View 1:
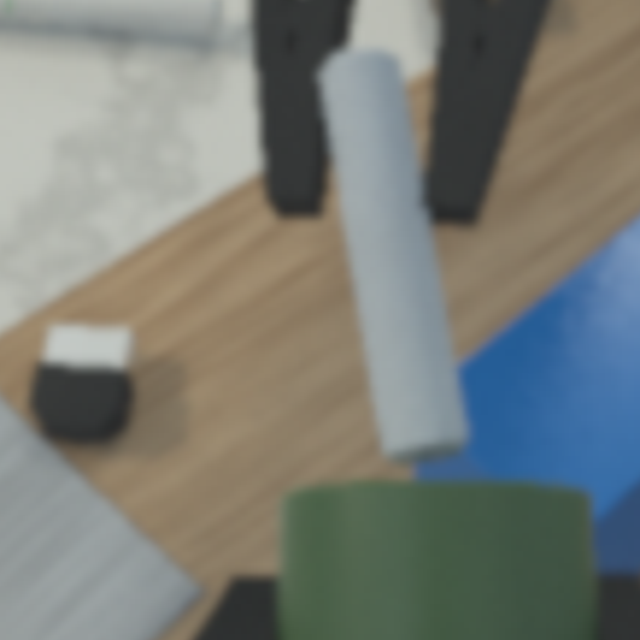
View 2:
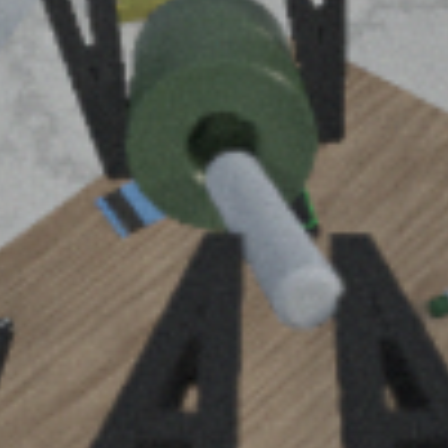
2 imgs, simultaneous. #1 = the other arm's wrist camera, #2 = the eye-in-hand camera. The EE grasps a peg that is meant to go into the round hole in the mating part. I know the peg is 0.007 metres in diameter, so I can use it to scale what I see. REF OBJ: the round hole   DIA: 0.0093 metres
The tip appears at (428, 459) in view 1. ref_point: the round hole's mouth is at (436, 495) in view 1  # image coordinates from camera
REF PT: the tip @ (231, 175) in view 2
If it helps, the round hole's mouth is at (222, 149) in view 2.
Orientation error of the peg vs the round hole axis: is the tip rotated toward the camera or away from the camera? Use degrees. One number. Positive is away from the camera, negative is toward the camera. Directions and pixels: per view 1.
4
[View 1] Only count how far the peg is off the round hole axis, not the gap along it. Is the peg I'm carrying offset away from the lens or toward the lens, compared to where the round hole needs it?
It's offset away from the lens.
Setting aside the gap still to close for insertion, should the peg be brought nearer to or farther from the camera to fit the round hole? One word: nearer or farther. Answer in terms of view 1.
nearer
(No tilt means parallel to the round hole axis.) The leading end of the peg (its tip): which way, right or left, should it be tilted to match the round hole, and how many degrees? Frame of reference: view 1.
Left, 10°
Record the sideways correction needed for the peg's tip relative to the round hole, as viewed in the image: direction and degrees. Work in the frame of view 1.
Left, 10°
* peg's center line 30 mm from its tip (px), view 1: (366, 105)
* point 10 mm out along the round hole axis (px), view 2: (227, 186)
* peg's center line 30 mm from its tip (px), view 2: (298, 283)
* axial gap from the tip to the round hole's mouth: 3.2 mm
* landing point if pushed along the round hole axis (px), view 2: (230, 163)
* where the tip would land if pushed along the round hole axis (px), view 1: (428, 498)
